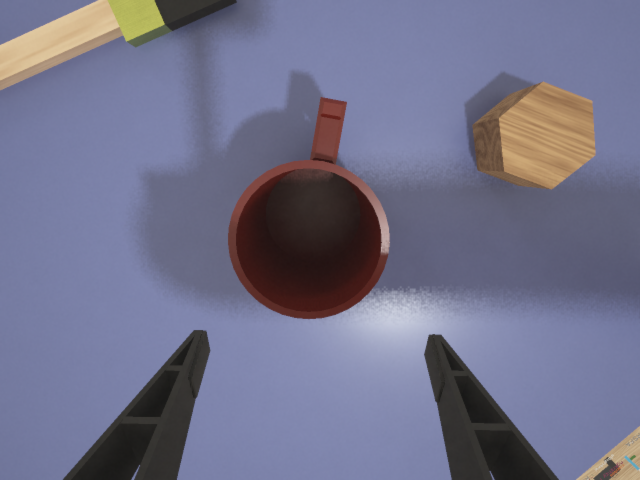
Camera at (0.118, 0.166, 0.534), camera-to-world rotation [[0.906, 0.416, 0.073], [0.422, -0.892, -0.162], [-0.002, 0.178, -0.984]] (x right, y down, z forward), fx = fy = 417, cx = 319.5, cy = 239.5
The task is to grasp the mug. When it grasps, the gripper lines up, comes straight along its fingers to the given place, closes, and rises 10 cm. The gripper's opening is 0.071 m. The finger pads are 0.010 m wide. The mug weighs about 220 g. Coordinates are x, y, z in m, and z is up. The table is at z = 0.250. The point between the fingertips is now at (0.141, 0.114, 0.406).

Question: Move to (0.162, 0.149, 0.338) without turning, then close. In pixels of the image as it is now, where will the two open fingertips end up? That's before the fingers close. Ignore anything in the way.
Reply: (315, 235) and (463, 237)

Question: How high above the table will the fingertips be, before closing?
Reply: 0.088 m

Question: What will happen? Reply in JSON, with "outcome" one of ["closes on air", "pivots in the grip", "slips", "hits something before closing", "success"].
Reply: {"outcome": "success"}

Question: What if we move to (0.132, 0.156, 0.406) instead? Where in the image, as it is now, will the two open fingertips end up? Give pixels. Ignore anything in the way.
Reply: (231, 209) and (462, 214)

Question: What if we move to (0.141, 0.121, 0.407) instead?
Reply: (217, 320) and (438, 324)
